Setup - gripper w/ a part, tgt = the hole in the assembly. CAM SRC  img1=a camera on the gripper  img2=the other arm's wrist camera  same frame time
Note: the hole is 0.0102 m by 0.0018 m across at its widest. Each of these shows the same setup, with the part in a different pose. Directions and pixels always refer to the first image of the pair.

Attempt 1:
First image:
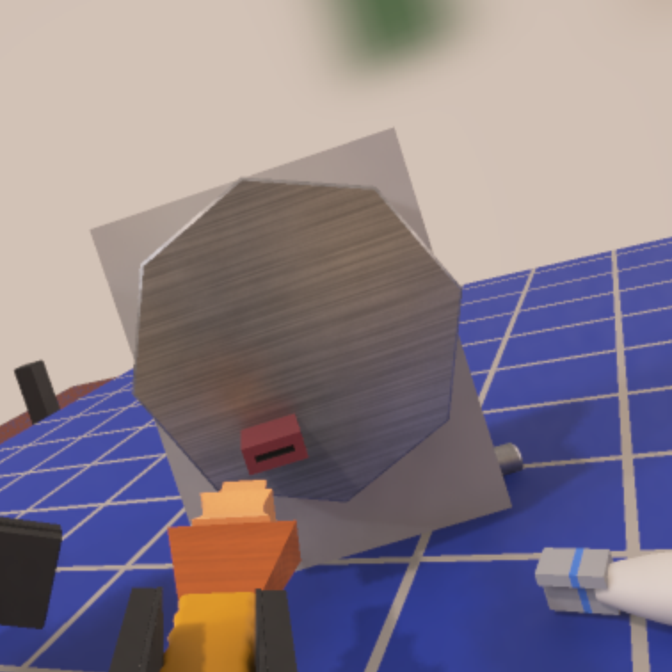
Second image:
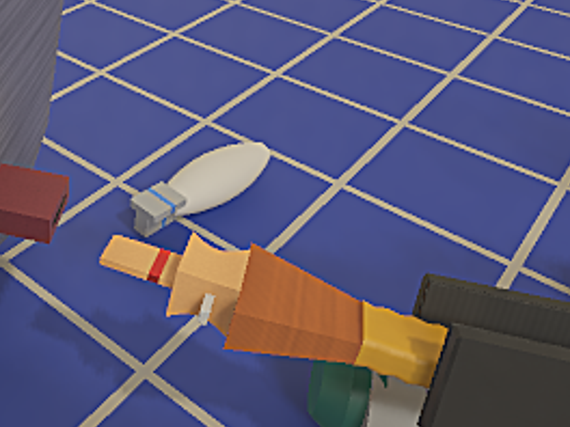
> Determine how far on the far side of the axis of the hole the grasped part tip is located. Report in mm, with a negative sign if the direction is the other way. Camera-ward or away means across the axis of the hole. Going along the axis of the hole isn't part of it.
2
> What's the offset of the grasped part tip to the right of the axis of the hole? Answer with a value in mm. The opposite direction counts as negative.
-8
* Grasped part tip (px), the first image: (245, 483)

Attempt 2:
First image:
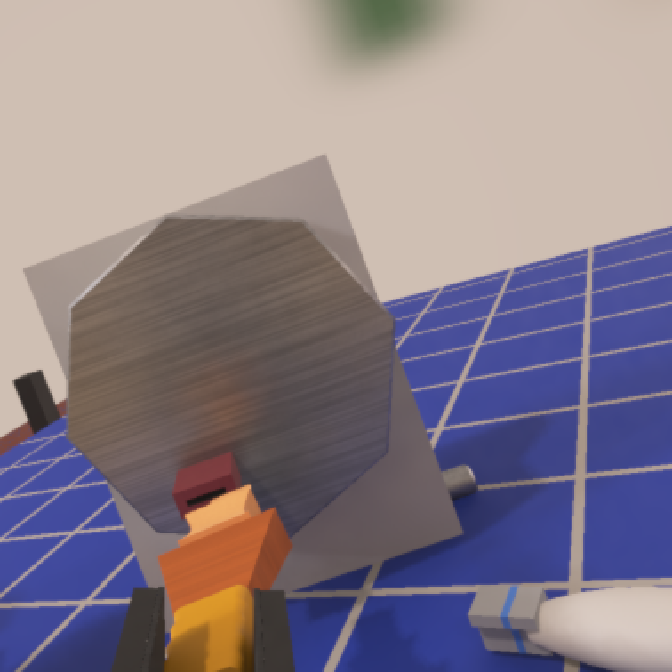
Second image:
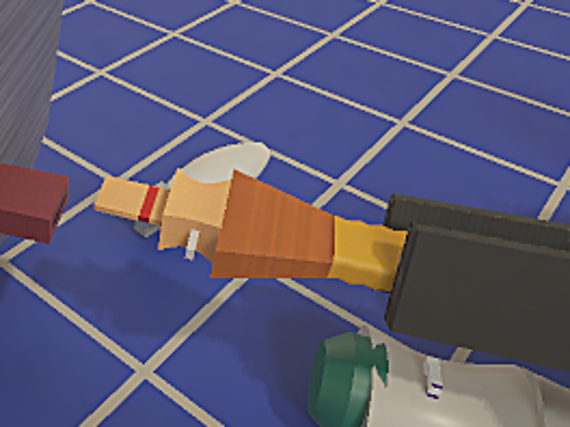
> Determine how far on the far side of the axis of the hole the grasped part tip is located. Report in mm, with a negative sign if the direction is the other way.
-4
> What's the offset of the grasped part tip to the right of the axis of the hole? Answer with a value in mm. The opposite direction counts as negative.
6
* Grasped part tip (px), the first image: (231, 495)

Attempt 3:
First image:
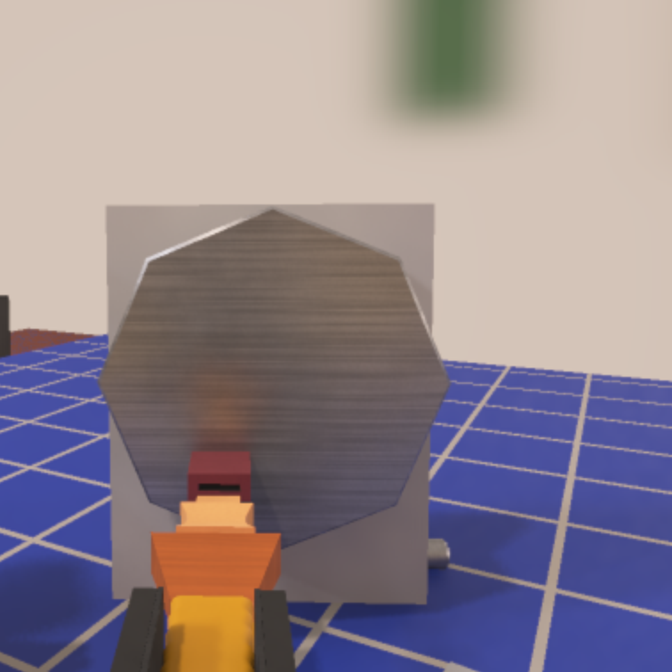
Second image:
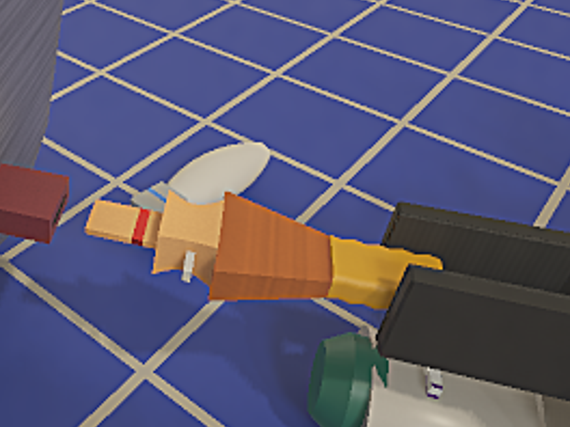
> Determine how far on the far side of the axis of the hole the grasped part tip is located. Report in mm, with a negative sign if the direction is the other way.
0
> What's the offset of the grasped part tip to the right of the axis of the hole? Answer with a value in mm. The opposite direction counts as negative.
0
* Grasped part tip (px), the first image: (218, 498)

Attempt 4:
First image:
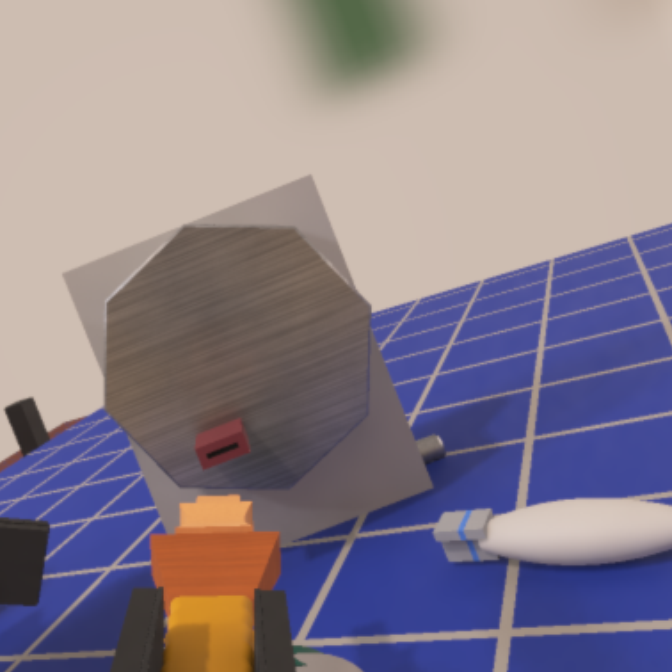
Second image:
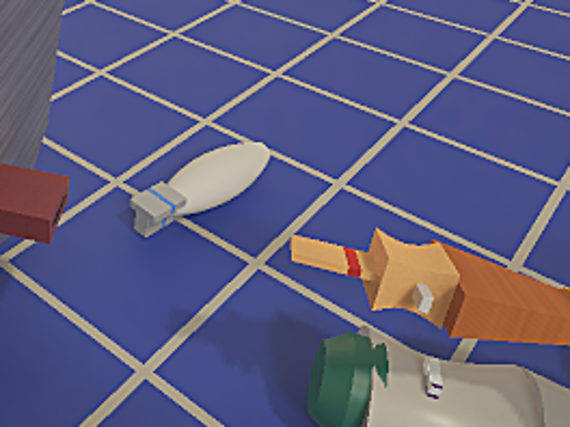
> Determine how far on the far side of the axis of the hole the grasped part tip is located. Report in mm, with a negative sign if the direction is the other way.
-3
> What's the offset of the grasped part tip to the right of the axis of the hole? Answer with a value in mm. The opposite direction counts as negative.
-1
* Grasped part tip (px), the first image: (218, 498)
